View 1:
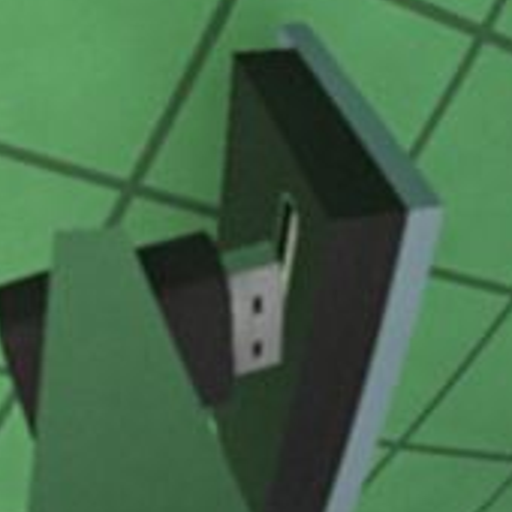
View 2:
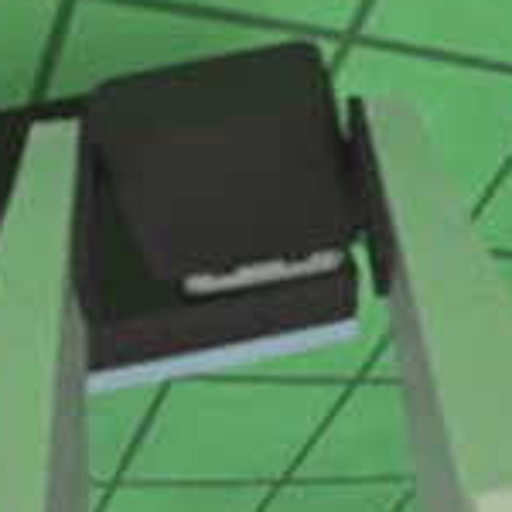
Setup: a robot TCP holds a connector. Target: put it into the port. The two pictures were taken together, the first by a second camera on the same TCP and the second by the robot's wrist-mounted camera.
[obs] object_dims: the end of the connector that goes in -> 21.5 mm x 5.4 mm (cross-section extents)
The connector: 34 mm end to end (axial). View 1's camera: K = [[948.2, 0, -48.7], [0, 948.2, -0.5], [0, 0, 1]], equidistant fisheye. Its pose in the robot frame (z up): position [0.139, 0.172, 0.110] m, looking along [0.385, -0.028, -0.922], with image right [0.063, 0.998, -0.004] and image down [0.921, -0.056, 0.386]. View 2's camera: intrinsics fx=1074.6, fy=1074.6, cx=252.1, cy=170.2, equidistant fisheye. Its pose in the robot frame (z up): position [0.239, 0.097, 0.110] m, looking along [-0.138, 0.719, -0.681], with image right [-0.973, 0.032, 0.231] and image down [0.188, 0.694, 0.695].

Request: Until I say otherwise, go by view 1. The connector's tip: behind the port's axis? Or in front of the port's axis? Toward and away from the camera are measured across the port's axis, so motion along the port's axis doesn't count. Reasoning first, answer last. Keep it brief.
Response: View 1: leading end at (276, 304), port at (281, 266)
View 2: leading end at (263, 264), port at (215, 227)
Let g be the gap along the axis, d the offset away from view 1's camera, and s the offset downward in view 1
s ≈ 4.9 mm
In view 1 it looks 1.1 mm out along the axis: 0.96 g + 0.29 d - 0.01 s = 1.1
In view 2 it looks 5.9 mm across the axis (right is positive): -0.76 d - 0.65 s = 5.9
Solving: g = 4.8 mm, d = -12.0 mm
So: In front
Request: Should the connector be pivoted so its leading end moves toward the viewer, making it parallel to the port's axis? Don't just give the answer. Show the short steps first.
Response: If it were straight, the connector would be seen about 73° from end-on
It's seen about 79° from end-on
Its tail end leans 79 - 73 = 6° away from the viewer, so its leading end points toward the viewer
So: No
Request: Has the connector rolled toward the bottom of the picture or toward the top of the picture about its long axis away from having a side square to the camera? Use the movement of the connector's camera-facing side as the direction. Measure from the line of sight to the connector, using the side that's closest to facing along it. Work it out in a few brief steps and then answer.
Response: Across its leading end, its midline runs from (269, 288) to (282, 320)
Square to the camera, that would run from (270, 284) to (281, 324)
So it's rolled about 36° toward the top of the picture
So: Up
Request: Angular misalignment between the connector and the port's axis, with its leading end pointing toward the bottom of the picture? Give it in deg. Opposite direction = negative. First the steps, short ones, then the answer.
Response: Leading end at (276, 304)
30 mm back along its center line: (46, 364)
If it were straight, that would be at (41, 326)
The difference has a component of 39.7 px toward the bottom of the picture
At about 7.87 px/mm, that's 39.7 / 7.87 = 5.0 mm
Its tail end leans asin(5.0 / 30) = 10° that way, so its leading end points toward the top of the picture
So: -10
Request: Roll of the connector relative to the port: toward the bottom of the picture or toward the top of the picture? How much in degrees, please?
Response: Down, 9 degrees
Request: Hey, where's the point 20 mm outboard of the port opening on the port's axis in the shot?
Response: (142, 280)
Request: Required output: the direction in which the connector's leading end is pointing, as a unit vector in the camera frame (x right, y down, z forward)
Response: [0.97, -0.24, -0.05]
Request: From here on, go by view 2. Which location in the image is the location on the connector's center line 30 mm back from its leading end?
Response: (212, 116)
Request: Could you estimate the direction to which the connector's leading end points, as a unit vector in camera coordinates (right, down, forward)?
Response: [0.20, 0.61, 0.76]
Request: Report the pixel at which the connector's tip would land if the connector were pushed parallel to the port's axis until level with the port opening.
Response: (264, 286)
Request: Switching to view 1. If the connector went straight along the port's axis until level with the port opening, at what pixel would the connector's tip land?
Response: (311, 300)
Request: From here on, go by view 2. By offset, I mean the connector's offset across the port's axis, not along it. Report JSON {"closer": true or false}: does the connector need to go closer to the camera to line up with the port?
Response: {"closer": false}
